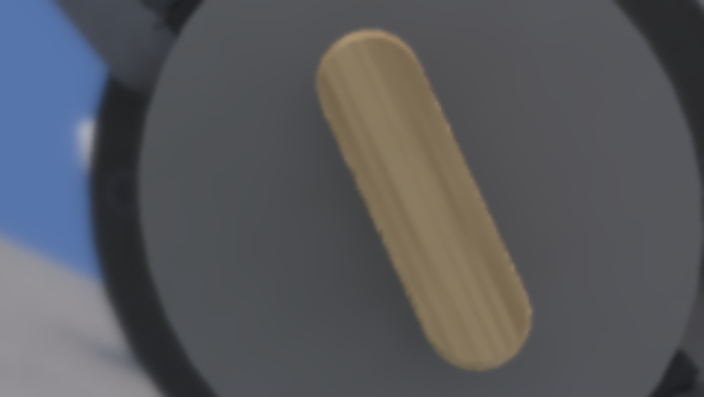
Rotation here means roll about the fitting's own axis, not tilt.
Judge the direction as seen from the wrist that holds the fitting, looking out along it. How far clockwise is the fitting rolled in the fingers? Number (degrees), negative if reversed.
-14.6

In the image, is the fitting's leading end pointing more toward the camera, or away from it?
Toward

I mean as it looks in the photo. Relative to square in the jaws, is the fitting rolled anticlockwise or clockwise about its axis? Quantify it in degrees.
Clockwise, 14.6 degrees

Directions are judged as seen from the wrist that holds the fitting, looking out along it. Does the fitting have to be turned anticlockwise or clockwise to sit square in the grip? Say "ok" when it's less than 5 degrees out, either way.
Clockwise

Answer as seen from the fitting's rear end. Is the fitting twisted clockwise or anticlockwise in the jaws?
Anticlockwise
